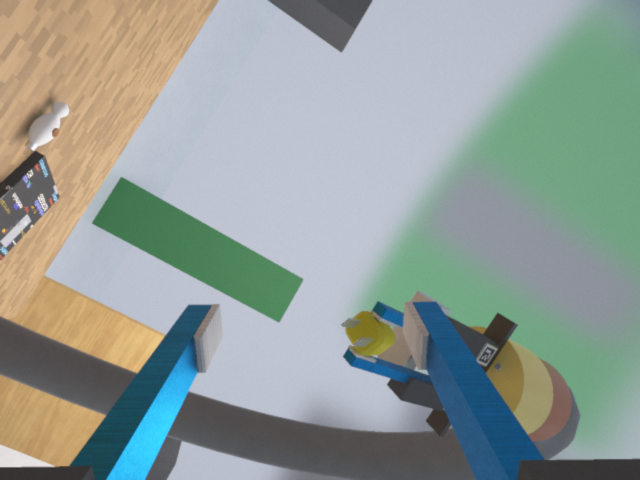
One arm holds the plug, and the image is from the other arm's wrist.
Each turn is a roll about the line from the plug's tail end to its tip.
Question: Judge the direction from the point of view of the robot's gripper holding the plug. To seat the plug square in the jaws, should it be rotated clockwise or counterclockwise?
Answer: clockwise

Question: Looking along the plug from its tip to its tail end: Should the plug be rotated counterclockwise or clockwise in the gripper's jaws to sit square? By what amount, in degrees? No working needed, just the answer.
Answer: counterclockwise, 19°

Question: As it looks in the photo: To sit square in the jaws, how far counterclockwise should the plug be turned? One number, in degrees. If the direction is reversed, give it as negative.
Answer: 19
